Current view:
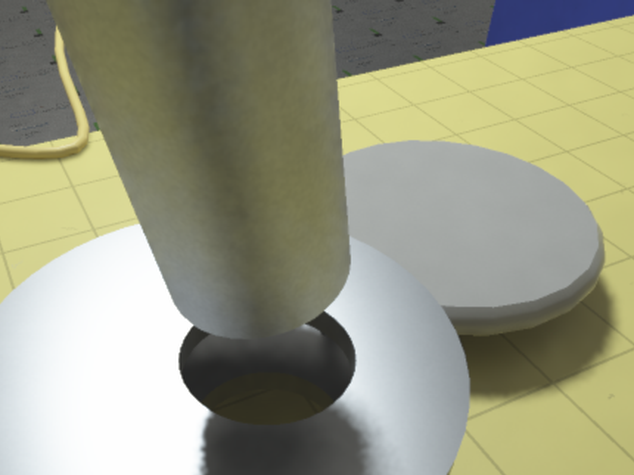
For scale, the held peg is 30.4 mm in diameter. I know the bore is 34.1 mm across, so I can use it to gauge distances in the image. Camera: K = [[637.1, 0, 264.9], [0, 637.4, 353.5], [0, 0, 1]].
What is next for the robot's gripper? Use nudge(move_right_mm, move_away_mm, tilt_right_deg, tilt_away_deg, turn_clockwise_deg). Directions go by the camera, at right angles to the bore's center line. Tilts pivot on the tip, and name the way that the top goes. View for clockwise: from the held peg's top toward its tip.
nudge(1.4, 1.8, 9, 7, 0)
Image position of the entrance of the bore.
(267, 354)
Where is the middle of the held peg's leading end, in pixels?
(257, 265)
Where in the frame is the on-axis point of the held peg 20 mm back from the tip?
(233, 165)
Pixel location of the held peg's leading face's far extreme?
(255, 205)
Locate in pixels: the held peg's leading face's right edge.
(350, 254)
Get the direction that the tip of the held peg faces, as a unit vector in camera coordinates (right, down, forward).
[0.16, 0.59, 0.79]
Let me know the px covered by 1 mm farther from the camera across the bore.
3.8
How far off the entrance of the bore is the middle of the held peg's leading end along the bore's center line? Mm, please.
23 mm
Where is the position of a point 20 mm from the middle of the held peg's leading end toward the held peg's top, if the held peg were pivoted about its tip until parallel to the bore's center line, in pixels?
(255, 153)
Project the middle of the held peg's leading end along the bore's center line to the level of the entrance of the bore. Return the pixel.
(259, 361)
